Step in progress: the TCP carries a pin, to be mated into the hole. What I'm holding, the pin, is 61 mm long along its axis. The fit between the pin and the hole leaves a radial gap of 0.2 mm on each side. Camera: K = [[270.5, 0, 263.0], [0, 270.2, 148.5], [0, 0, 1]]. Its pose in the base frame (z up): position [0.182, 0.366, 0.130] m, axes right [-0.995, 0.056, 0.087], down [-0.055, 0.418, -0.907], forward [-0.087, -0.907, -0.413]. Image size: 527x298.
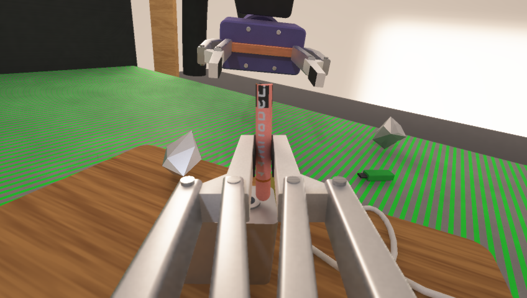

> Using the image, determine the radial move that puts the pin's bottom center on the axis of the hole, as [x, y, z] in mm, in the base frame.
[8.2, -1.2, 0.0]

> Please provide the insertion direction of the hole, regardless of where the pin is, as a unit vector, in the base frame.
[0.00, 0.00, -1.00]

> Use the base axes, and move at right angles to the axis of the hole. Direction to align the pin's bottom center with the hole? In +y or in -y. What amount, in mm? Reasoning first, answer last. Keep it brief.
Move right ≈ -8.3 mm, along [-1.00, 0.08, 0.00]
Move away from the camera ≈ 0.5 mm, along [-0.08, -1.00, 0.00]
y: -8.3 × 0.08 + 0.5 × -1.0 = -1.2 mm
=> 1.2 mm -y

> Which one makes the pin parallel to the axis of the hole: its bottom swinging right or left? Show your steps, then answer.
Bottom at (262, 199)
50 mm back along its center line: (263, 108)
If it were straight, that would be at (272, 110)
The difference has a component of 8.3 px left
At about 2.14 px/mm, that's 8.3 / 2.14 = 3.9 mm
Its top leans asin(3.9 / 50) = 4° that way, so its bottom points right
=> left

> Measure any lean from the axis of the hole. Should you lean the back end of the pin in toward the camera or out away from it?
toward

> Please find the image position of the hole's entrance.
(247, 199)

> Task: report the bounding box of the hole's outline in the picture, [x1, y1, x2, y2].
[239, 195, 255, 204]

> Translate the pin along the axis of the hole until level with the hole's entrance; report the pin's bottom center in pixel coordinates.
(262, 201)
